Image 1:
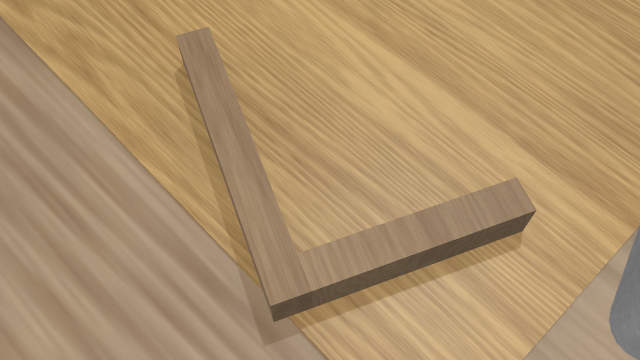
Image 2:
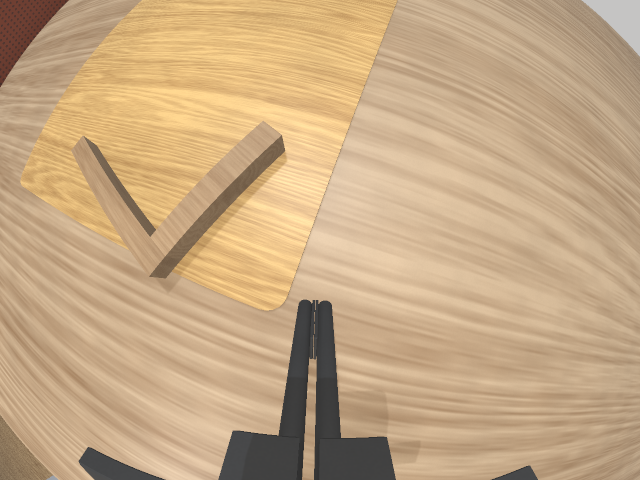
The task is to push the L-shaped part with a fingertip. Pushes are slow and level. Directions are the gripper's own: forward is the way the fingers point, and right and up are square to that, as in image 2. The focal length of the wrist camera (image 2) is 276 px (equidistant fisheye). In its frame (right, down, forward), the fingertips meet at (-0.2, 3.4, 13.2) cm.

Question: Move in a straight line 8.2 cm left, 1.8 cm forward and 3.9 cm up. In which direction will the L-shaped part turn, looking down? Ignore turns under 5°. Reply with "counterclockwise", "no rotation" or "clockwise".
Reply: no rotation

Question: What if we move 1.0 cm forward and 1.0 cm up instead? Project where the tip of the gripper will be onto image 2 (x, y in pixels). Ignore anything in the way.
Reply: (316, 282)
